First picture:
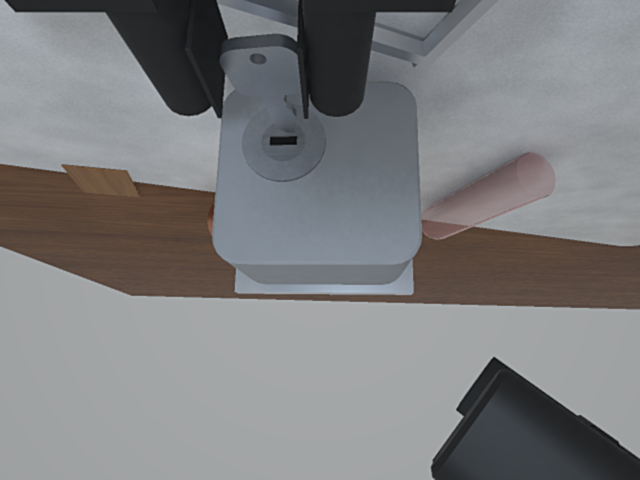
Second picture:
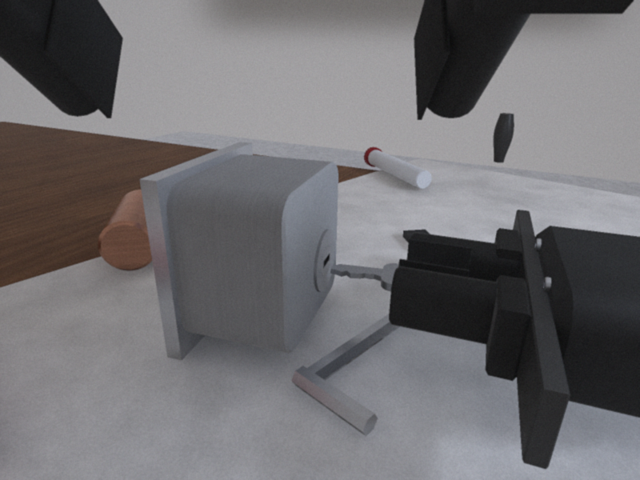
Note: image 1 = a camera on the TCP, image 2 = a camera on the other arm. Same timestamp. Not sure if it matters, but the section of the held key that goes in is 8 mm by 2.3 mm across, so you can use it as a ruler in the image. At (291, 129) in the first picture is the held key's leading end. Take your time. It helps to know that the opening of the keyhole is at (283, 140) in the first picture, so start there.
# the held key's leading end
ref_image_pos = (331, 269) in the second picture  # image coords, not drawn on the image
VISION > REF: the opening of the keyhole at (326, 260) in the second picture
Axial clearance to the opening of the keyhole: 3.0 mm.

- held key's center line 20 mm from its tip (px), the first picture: (275, 92)
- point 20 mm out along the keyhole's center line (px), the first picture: (272, 106)
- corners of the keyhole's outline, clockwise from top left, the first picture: (269, 136), (297, 136), (297, 145), (269, 145)
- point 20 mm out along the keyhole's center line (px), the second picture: (373, 267)
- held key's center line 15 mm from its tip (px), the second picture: (367, 273)
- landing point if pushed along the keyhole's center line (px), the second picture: (324, 268)
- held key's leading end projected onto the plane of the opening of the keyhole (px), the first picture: (292, 133)
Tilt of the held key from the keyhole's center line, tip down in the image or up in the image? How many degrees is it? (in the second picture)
2 deg down
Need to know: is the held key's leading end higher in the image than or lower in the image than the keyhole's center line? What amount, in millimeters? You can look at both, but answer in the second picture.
3.5 mm lower
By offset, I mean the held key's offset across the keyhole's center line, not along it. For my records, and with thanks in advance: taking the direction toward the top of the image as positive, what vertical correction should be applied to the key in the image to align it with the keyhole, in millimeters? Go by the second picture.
+3.5 mm
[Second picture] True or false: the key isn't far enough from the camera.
True
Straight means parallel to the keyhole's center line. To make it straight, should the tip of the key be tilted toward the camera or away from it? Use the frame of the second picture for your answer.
The tip should be tilted 4° away from the camera.
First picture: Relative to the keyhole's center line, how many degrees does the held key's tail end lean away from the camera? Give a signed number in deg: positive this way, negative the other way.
1
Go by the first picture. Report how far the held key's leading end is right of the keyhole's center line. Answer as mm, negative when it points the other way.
3.4
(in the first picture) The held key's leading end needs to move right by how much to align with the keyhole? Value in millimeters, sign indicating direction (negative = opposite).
-3.4
